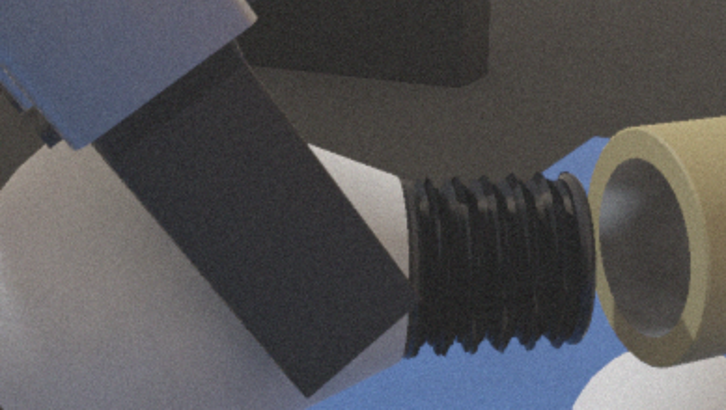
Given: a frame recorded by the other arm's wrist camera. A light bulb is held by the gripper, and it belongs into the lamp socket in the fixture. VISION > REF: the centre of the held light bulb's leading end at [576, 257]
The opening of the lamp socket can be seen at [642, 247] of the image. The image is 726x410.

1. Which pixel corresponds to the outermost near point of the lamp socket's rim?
[688, 239]
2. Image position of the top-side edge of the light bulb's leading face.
[572, 178]
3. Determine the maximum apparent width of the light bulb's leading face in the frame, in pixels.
161
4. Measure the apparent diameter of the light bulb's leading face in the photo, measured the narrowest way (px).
38
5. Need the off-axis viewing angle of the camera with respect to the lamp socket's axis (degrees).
60
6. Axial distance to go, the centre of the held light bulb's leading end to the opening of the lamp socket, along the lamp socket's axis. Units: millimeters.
10.6 mm
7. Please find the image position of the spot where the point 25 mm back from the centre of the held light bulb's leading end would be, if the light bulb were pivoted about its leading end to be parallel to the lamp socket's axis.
[415, 284]
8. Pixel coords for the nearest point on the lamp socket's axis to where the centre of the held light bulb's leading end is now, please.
[580, 257]
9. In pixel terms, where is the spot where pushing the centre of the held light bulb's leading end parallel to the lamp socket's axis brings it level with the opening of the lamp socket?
[638, 247]
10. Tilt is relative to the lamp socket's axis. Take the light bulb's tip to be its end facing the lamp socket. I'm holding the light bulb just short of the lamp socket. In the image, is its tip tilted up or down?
Down
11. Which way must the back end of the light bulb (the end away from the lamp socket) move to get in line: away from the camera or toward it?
Toward it
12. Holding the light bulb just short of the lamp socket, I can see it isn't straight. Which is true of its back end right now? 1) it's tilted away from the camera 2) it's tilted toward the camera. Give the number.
1
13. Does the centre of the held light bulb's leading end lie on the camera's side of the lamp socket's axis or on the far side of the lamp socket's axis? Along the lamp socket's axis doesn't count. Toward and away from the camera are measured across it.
Far side
